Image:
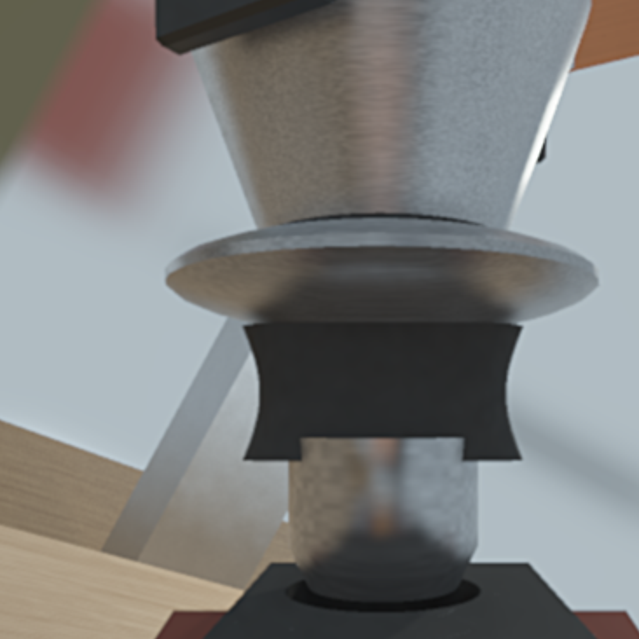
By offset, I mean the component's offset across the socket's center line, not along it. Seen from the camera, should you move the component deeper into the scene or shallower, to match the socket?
Shallower
